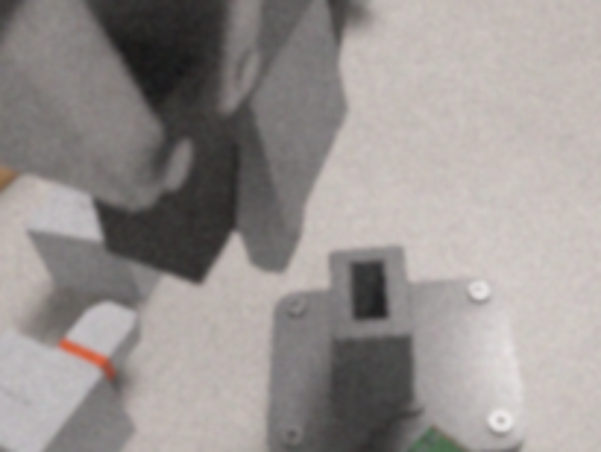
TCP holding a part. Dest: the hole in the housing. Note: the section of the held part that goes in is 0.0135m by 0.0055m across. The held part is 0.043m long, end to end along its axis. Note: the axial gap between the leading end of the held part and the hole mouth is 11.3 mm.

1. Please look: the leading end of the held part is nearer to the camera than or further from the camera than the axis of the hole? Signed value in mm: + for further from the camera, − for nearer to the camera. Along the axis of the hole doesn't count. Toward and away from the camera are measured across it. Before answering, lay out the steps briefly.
Lower end at (283, 254), hole at (368, 289)
Gap along the axis ≈ 11.3 mm
Pushed straight in, it lands at (294, 297)
Its miss has a component of 5.2 px further from the camera
Scale that way ≈ 4.03 px/mm
Offset = 5.2 / 4.03 = 1.3 mm
So: 1.3

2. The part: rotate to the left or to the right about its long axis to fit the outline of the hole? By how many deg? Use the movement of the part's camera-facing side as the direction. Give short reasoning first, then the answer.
Across its lower end, its midline runs from (273, 253) to (293, 255)
Matched to the hole, that would run from (273, 255) to (294, 252)
So it's rolled about 18° to the left
So: Right, 18 degrees

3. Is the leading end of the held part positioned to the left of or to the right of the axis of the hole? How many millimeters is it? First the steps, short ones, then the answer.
Lower end at (283, 254), hole at (368, 289)
Gap along the axis ≈ 11.3 mm
Pushed straight in, it lands at (294, 297)
Its miss has a component of 75.1 px to the left
Scale that way ≈ 5.43 px/mm
Offset = 75.1 / 5.43 = 13.8 mm
So: Left, 13.8 mm

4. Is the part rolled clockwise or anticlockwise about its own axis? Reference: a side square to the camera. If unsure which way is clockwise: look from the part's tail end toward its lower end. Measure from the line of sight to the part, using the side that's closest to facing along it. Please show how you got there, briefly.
Across its lower end, its midline runs from (273, 253) to (293, 255)
Square to the camera, that would run from (273, 257) to (294, 251)
So it's rolled about 31° clockwise
So: Clockwise
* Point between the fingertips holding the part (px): (235, 143)
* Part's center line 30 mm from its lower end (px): (241, 114)
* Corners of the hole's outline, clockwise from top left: (349, 262), (384, 259), (389, 319), (351, 321)
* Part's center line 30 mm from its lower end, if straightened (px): (248, 112)
